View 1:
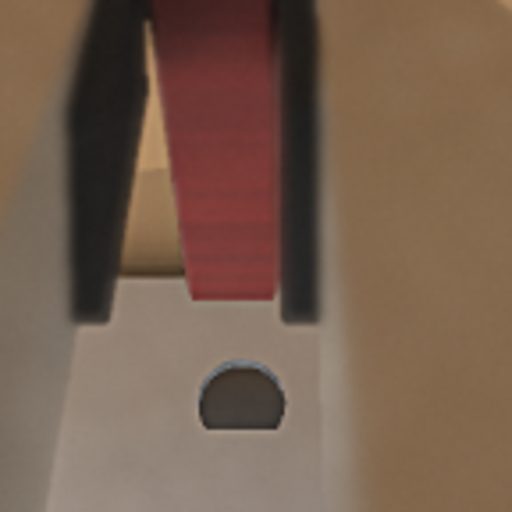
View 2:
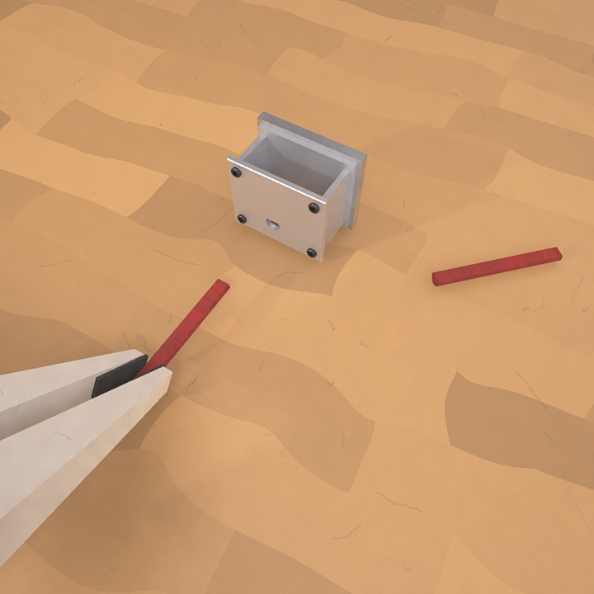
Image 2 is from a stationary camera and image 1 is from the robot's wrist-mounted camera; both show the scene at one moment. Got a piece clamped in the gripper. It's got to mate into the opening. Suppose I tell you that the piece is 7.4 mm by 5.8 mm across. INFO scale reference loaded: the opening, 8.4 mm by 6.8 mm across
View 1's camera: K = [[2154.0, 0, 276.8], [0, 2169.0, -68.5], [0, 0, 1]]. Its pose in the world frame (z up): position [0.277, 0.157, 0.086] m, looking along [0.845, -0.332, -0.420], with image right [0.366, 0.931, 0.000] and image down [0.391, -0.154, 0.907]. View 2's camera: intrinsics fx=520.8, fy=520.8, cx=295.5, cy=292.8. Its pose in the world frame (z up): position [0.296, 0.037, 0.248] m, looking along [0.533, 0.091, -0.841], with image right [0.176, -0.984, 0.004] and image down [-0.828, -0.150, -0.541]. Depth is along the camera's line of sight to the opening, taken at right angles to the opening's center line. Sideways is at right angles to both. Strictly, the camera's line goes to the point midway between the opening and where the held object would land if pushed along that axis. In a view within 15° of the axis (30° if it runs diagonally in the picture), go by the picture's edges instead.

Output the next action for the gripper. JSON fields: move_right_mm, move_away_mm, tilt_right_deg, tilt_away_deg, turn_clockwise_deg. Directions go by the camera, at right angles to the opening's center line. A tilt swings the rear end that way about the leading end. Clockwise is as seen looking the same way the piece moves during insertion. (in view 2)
{"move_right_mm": -0.1, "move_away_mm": -0.2, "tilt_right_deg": 0, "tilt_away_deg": 0, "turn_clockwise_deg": 0}
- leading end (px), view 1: [233, 274]
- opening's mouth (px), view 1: [241, 402]
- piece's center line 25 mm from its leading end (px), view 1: [225, 170]
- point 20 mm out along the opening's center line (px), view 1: [238, 351]
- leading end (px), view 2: [223, 283]
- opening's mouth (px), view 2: [272, 224]
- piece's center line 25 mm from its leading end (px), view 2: [191, 322]
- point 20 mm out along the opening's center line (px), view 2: [251, 250]
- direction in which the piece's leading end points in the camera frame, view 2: [0.52, -0.72, 0.46]
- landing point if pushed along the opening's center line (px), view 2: [272, 224]
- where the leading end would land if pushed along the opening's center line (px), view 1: [241, 400]
